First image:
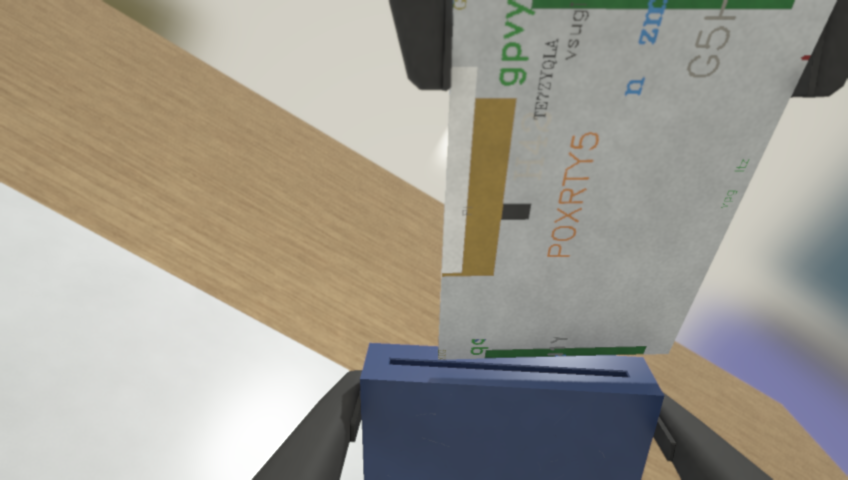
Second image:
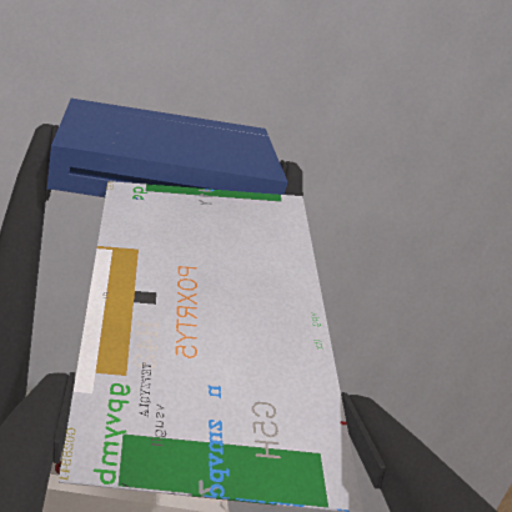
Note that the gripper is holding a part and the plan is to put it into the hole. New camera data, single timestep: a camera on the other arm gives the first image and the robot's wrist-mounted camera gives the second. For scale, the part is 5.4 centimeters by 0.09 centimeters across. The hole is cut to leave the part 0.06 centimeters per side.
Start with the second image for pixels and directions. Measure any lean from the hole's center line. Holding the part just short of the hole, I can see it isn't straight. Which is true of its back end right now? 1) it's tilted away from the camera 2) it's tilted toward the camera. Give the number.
1

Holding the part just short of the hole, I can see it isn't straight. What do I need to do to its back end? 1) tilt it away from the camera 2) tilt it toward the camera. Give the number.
2

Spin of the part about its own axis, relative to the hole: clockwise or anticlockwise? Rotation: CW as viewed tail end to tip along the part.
Anticlockwise

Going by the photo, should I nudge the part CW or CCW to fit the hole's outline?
Nudge it 6° CW.

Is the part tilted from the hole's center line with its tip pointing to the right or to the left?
Right

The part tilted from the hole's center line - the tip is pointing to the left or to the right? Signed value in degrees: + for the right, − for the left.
3
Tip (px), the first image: [553, 355]
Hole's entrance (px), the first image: [507, 367]
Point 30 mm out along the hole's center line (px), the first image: [520, 250]
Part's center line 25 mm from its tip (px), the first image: [574, 275]
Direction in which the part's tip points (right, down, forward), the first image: [-0.01, 0.79, 0.62]
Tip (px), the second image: [204, 189]
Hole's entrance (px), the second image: [165, 185]
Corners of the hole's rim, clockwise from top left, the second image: [71, 167], [260, 197], [259, 203], [70, 174]
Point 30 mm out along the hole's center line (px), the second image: [166, 239]
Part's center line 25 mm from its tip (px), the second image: [205, 253]
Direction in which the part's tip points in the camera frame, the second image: [0.09, -0.66, 0.74]
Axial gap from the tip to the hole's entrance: 2.6 mm
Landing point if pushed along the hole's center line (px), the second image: [203, 185]
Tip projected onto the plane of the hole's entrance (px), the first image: [552, 364]

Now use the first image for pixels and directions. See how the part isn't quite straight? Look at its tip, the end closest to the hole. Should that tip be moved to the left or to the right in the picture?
Right

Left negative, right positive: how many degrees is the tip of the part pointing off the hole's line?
-3°
